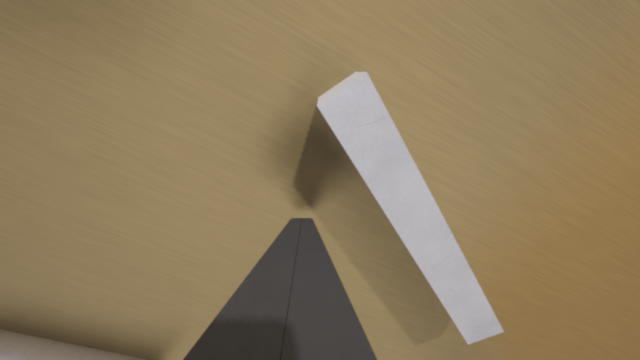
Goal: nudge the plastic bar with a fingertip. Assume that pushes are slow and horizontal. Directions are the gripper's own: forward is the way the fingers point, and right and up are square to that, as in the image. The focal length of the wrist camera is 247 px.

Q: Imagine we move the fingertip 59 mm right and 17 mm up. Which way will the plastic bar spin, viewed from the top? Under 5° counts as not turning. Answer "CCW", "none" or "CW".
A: CW

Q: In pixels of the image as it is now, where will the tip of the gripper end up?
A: (429, 190)

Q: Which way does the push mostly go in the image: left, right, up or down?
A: right

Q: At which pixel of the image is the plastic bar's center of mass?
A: (418, 223)

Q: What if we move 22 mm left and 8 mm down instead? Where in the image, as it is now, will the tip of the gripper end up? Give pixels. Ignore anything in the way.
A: (258, 235)

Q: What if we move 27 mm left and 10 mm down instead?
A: (248, 237)

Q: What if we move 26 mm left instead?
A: (248, 221)

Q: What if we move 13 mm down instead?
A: (302, 242)

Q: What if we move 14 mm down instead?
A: (302, 244)

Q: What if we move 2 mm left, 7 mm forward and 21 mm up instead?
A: (298, 177)

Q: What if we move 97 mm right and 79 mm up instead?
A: (564, 36)
